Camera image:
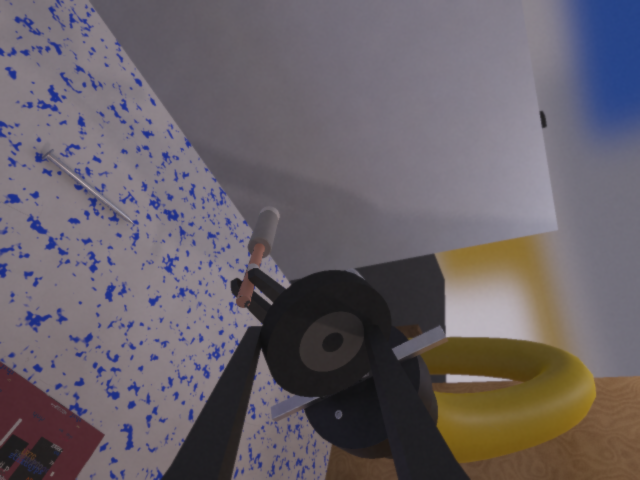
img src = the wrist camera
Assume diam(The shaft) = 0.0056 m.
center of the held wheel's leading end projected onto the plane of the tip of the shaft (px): (320, 294)
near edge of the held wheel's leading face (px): (331, 268)
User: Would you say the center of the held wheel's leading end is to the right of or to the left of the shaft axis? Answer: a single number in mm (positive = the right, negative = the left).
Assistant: 29.2
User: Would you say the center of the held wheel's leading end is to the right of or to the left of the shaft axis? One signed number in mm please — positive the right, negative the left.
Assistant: 29.2
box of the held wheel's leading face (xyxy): [260, 268, 377, 378]
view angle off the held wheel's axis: 41°
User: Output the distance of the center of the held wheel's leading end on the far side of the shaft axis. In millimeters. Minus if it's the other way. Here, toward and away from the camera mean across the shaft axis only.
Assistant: -7.3
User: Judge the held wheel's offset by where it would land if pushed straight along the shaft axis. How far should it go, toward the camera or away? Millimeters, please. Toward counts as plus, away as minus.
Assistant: -7.3 mm
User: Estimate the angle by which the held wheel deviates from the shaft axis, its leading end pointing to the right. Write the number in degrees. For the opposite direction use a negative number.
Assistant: -20
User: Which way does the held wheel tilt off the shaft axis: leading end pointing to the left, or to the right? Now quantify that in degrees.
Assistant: 20° left
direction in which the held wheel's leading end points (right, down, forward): [-0.37, -0.36, 0.86]
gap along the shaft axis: 21.4 mm
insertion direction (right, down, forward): [-0.03, -0.37, 0.93]
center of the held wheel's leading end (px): (321, 326)
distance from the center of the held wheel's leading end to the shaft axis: 30.1 mm
